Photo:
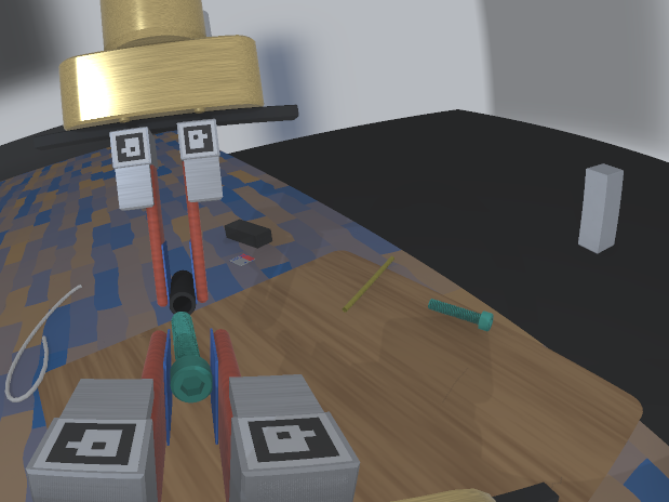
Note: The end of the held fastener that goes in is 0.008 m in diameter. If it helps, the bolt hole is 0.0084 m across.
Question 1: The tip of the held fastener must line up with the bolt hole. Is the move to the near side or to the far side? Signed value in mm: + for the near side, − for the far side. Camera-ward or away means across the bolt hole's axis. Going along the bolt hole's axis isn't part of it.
-4.9
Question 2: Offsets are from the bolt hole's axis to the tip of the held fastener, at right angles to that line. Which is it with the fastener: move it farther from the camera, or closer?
Move it farther from the camera, 4.9 mm.
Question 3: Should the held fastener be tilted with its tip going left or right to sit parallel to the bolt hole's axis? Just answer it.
Right
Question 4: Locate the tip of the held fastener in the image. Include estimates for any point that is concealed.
(181, 320)
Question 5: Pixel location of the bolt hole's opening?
(182, 304)
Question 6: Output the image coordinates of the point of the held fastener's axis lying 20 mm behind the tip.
(185, 343)
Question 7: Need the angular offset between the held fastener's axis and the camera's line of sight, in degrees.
23
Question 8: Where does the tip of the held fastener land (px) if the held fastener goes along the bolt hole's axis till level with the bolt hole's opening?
(182, 294)
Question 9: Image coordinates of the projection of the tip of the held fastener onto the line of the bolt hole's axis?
(181, 332)
